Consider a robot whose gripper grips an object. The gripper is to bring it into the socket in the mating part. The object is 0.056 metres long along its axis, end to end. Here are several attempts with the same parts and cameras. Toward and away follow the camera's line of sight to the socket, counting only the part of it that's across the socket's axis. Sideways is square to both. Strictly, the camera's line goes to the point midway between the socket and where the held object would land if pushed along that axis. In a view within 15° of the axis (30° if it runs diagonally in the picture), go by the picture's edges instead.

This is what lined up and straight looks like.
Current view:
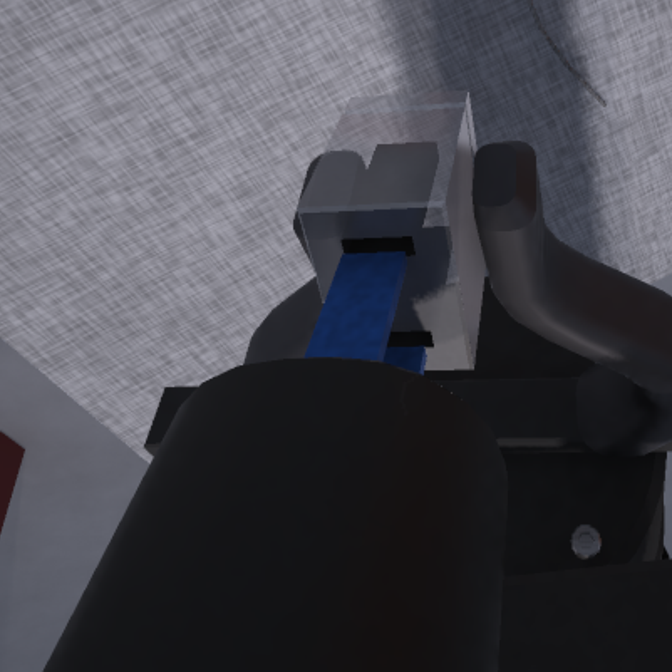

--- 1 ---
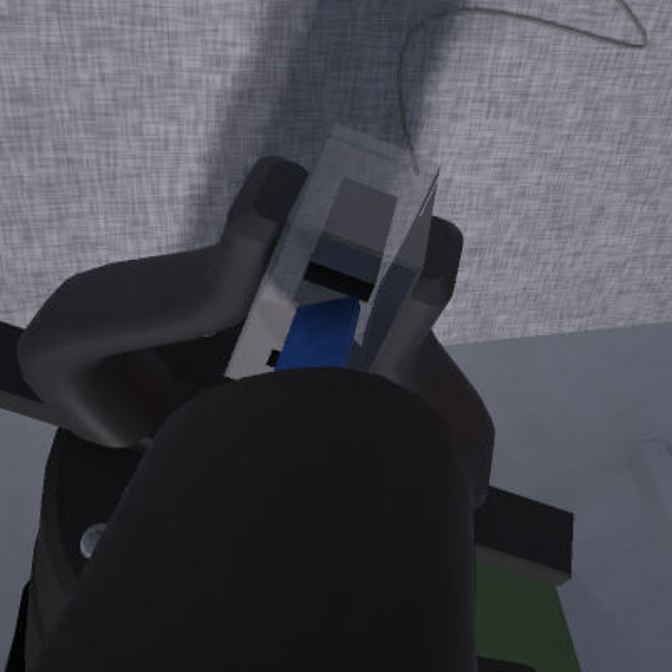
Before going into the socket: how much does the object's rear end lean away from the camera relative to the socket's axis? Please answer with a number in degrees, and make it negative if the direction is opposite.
-6
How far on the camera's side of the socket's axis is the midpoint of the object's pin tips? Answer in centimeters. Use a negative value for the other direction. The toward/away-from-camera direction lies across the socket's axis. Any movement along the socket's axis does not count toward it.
-0.09
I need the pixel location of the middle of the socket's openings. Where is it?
x=319, y=326
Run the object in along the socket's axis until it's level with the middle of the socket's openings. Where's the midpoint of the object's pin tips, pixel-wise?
x=349, y=340
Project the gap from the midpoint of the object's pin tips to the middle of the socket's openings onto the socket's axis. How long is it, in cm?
0.23 cm

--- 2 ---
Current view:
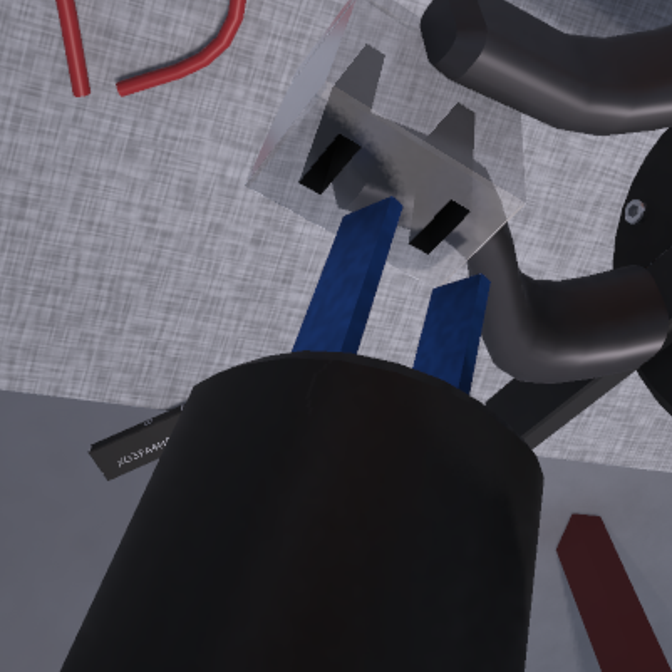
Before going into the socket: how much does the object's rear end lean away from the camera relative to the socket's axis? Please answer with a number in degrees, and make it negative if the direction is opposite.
13
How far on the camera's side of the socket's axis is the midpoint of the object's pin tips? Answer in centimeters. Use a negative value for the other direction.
-0.22
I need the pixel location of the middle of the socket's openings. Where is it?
x=386, y=197
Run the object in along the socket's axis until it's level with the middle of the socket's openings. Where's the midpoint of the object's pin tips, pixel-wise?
x=422, y=219
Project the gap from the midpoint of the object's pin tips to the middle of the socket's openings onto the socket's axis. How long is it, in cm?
0.37 cm

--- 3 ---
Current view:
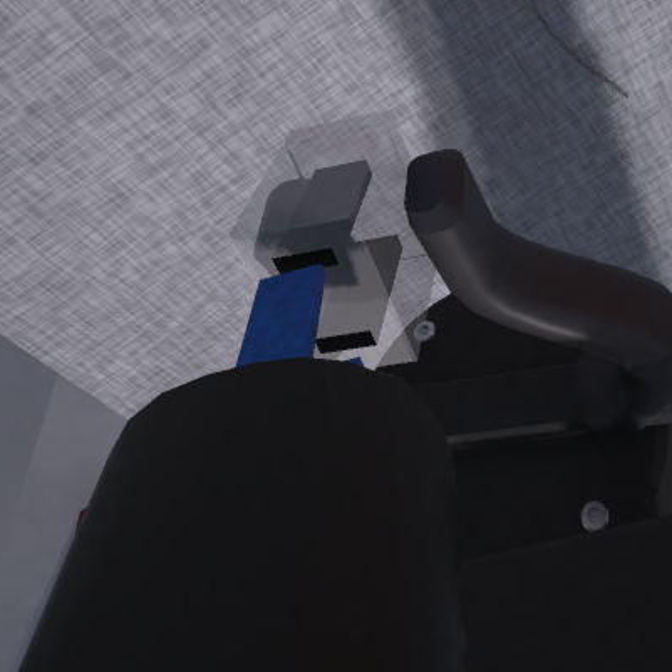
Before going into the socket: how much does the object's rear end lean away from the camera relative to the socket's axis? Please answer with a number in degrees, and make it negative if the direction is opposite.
-7
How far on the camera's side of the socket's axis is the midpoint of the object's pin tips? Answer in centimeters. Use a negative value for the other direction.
0.52
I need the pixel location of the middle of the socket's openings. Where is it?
x=325, y=303
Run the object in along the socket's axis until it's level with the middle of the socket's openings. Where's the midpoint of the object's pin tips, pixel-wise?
x=333, y=270
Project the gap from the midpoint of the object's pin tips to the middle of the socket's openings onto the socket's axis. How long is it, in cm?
0.78 cm

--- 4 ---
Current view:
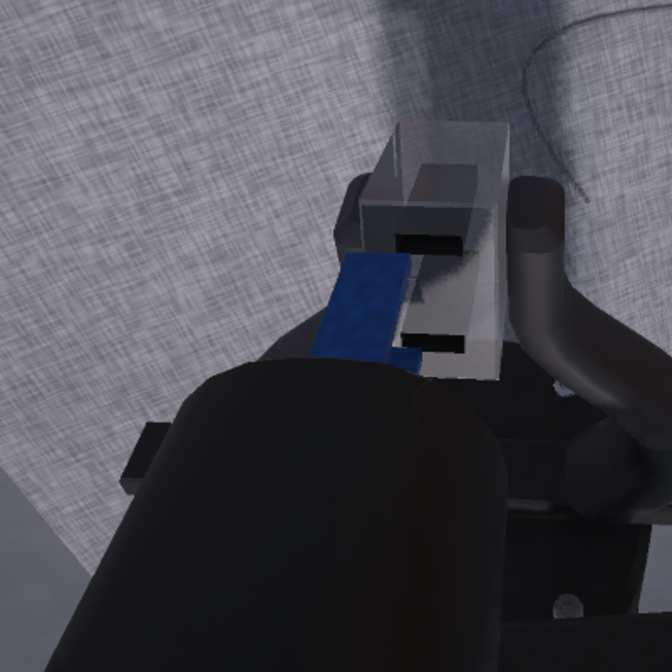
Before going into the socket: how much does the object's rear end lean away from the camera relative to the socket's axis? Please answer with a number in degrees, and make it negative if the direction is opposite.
8
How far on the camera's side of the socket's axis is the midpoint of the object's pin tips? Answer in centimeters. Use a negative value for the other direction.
0.18
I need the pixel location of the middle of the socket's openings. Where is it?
x=430, y=295
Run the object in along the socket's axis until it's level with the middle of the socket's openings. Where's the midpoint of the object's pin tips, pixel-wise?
x=398, y=271
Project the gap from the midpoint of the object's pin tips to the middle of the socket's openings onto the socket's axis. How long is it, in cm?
0.59 cm

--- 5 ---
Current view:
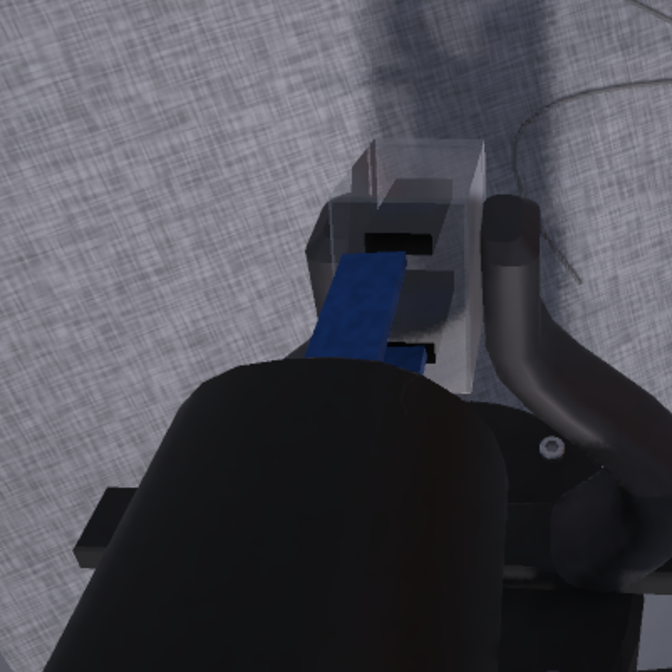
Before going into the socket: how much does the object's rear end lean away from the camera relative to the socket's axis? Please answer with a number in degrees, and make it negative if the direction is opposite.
15
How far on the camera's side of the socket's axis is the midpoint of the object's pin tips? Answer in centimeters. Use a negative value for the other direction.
0.14
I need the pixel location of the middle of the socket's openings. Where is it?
x=400, y=299
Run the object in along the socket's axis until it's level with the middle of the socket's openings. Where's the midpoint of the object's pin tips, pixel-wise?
x=395, y=284
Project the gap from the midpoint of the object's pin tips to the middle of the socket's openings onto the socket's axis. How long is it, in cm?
0.44 cm

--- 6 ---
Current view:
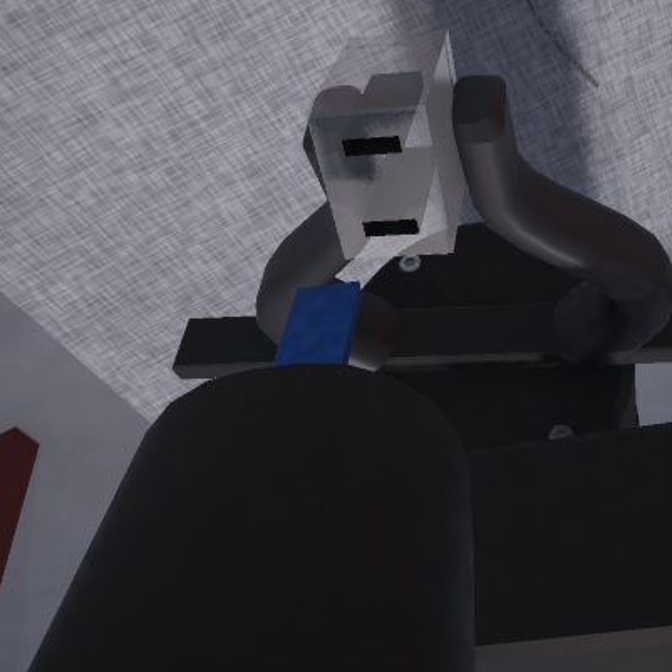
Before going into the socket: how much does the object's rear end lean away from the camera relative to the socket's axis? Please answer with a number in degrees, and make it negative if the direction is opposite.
-9
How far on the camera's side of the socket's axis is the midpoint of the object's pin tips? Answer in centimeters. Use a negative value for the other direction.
-0.41
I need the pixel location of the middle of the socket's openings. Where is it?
x=381, y=188
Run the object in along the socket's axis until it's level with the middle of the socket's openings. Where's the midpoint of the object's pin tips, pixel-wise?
x=381, y=214
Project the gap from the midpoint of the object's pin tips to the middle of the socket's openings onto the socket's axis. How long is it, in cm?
2.09 cm

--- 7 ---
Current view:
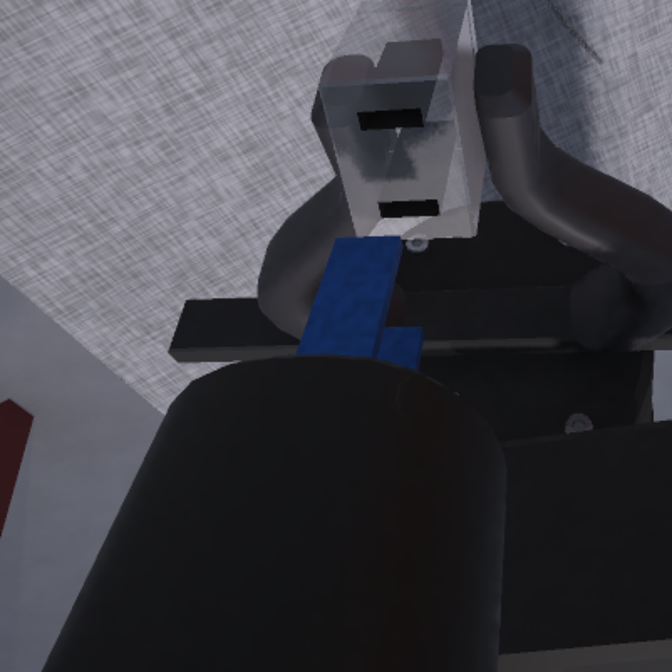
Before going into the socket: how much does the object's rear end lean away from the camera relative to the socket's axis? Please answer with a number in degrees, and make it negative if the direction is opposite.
2
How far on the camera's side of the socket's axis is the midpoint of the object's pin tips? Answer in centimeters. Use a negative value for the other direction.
-0.33
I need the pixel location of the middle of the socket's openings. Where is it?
x=400, y=165
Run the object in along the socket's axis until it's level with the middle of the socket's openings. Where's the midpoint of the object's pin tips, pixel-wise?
x=408, y=191
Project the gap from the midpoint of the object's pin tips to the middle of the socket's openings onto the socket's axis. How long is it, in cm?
1.54 cm
